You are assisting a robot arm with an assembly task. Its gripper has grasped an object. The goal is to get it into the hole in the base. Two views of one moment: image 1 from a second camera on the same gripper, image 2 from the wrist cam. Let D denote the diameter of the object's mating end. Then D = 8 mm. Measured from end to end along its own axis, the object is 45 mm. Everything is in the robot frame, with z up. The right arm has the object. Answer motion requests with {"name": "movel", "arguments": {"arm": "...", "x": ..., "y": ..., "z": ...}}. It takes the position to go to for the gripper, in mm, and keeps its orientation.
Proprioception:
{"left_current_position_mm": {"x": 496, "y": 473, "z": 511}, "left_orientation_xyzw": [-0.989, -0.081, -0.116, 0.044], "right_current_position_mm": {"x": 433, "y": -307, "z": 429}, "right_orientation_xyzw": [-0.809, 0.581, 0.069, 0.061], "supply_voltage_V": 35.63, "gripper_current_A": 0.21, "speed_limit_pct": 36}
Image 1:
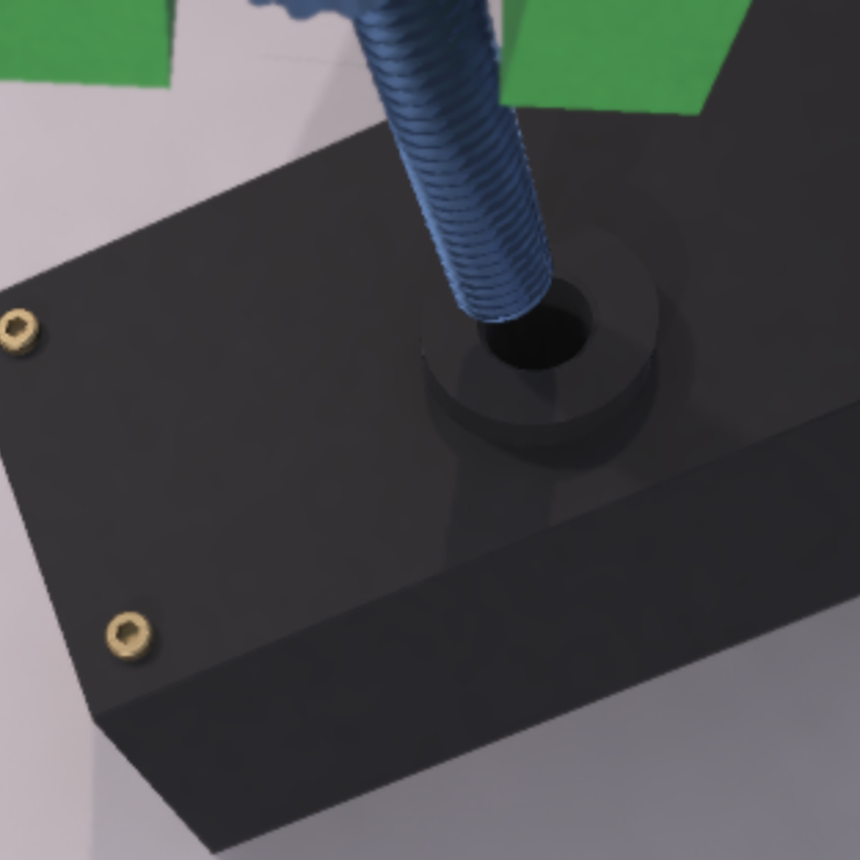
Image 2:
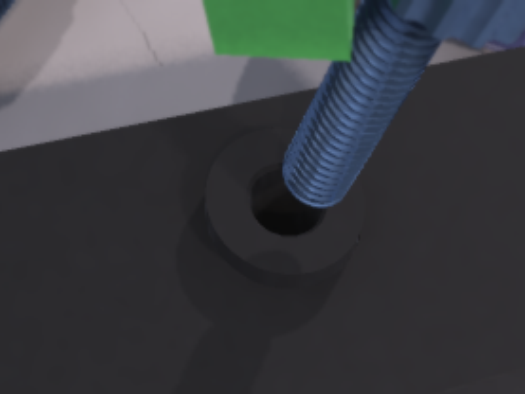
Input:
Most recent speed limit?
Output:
36%
